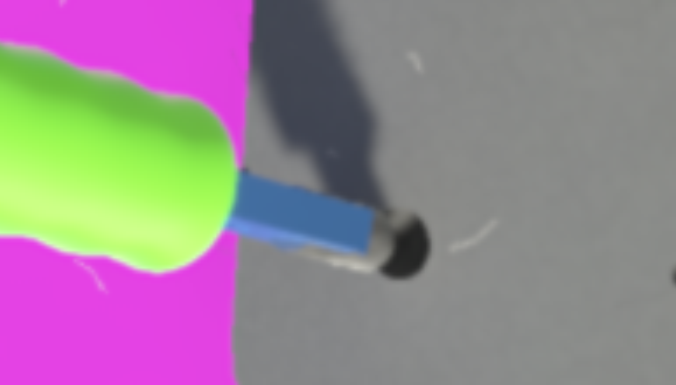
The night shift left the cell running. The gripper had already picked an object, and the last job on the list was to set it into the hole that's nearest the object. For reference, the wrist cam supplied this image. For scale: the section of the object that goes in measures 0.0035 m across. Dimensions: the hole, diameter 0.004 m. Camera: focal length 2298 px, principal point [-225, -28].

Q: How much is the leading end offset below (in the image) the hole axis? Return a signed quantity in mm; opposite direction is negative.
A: -0.2
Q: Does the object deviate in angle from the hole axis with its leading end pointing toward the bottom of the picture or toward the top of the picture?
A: down
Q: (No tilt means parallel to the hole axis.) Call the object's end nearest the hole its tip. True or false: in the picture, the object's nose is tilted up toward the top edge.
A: False
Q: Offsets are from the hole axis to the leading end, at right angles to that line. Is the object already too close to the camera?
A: No
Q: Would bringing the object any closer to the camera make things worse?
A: No
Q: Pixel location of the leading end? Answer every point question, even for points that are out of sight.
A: [368, 239]
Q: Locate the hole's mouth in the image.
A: [398, 244]
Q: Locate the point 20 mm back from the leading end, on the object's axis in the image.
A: [146, 177]
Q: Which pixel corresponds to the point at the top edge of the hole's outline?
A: [398, 207]
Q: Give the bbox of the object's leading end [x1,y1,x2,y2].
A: [341, 208, 396, 271]
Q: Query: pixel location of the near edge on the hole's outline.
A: [430, 244]
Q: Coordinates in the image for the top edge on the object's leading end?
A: [370, 208]
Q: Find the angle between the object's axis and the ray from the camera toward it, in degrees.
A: 33.5
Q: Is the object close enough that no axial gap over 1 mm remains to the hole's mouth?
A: yes
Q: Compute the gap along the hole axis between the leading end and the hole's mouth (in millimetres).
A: 0.6
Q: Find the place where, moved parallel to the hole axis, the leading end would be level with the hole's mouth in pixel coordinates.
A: [374, 240]
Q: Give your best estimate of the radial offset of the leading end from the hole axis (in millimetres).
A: 1.5
